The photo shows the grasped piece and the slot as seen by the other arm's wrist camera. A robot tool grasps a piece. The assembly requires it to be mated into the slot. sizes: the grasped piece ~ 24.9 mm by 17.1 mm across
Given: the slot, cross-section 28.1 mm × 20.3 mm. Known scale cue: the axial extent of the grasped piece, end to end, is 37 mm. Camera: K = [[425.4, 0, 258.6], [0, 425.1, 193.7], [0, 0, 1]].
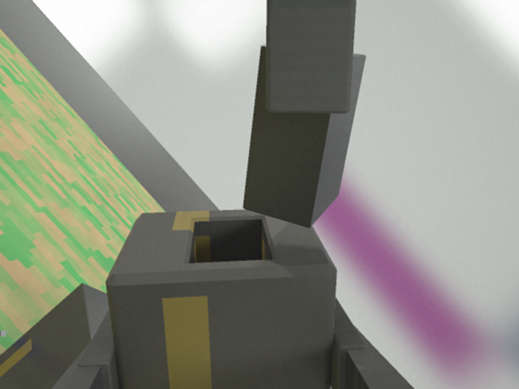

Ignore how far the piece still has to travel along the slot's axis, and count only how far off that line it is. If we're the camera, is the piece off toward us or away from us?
toward us
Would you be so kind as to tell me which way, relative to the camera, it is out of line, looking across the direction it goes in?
Toward the camera
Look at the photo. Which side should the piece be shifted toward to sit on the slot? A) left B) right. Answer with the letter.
A
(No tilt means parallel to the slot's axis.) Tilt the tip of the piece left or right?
Right
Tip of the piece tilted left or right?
Left
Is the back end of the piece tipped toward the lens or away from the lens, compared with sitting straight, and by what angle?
Toward the lens, 3.3°
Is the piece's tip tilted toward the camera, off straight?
No.
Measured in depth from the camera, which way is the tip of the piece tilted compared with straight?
Away from the camera
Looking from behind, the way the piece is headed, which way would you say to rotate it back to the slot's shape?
Counterclockwise.
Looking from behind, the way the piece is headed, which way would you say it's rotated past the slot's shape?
Clockwise.
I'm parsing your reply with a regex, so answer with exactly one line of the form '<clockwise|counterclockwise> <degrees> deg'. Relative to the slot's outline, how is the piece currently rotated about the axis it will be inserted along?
clockwise 29.9 deg
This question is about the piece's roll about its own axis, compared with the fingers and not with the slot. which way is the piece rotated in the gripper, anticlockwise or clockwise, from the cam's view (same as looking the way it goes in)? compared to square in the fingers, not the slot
clockwise
